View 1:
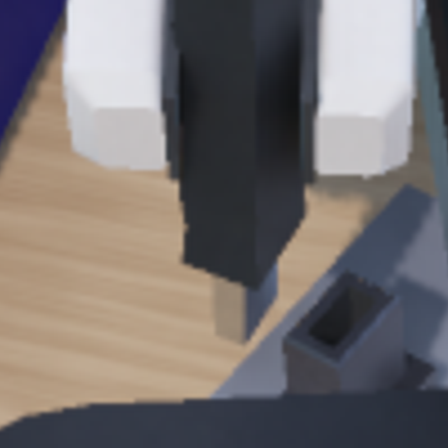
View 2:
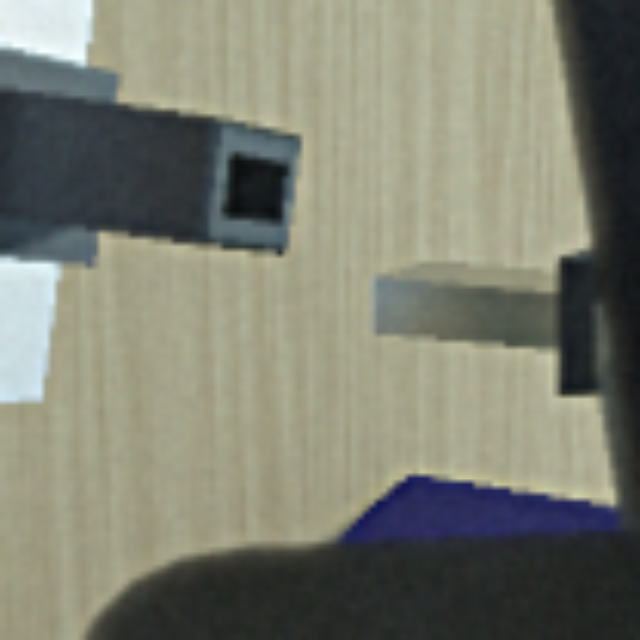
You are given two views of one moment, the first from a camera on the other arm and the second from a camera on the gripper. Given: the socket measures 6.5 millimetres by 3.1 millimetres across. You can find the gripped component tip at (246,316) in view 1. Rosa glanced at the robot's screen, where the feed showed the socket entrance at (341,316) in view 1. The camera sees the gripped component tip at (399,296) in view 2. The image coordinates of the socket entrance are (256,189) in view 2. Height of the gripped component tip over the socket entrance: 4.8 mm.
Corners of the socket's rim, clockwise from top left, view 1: (349,285), (377,299), (334,348), (305,333)
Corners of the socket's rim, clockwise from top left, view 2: (229,151), (289,163), (281,225), (221,216)
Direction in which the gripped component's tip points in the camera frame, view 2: [-0.97, -0.09, 0.21]
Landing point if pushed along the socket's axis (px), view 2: (309,283)
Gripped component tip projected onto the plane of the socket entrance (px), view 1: (251,351)
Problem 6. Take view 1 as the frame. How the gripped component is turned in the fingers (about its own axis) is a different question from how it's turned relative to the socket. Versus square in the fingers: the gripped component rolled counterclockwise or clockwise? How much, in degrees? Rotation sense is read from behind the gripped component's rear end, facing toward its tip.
25° clockwise
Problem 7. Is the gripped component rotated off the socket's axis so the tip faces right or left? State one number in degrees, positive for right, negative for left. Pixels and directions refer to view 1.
-4
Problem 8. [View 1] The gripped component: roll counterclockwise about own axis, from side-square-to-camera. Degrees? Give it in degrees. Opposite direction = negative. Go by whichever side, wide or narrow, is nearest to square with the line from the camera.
-27
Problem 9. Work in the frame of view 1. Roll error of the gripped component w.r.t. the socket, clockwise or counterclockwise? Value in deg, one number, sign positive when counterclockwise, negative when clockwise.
11
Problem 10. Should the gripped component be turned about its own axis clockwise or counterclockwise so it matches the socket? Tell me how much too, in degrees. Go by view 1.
11° clockwise
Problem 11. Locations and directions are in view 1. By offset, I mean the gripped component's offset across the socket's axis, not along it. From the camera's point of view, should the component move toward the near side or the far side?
Toward the far side.
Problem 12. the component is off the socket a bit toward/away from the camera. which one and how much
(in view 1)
toward, 3 mm
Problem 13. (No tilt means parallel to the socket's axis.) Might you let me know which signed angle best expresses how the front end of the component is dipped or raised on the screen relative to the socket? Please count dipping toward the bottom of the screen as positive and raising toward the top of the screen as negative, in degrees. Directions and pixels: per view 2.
+3°
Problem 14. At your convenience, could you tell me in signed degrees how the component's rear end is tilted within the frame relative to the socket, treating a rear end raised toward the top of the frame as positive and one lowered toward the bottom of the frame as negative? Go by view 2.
+3°
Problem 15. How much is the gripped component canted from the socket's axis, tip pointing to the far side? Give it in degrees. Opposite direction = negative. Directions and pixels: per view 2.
3
